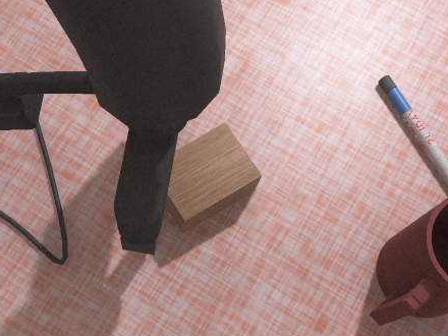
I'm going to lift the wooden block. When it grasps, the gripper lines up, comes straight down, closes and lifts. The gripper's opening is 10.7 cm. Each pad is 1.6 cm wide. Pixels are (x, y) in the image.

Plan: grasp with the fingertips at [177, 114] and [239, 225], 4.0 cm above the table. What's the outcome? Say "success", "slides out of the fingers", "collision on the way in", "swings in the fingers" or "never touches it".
never touches it
